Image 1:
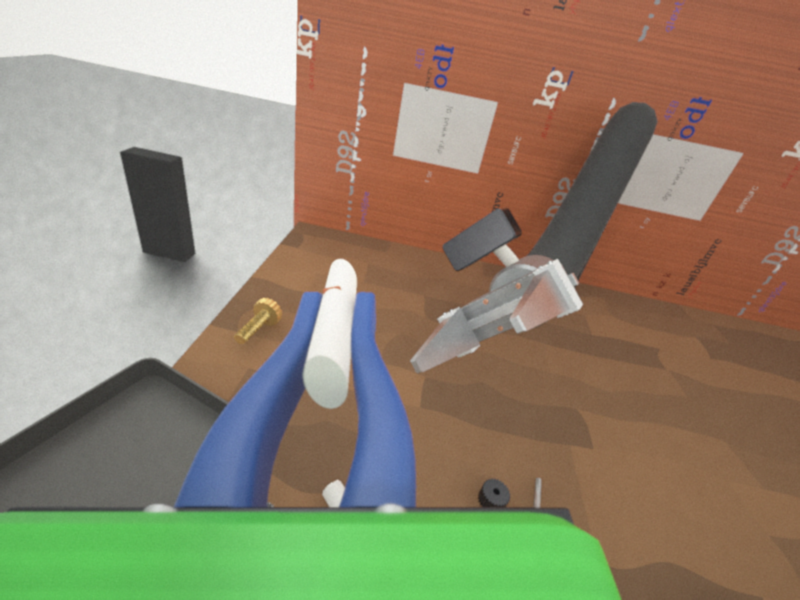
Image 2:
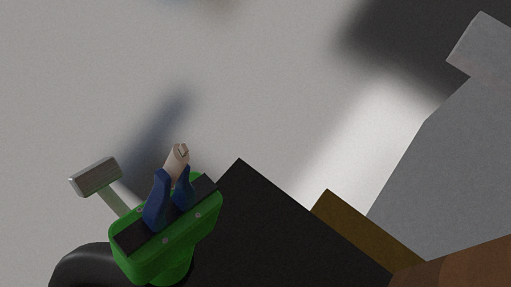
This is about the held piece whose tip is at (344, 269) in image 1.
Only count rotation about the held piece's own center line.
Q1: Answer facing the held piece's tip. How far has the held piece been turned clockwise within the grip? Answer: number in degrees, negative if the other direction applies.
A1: 10.9
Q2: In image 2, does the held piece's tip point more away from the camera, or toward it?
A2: Toward
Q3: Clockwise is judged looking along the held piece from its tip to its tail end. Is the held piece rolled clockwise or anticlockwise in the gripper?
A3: Clockwise
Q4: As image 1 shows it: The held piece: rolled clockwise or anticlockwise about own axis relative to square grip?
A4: Anticlockwise
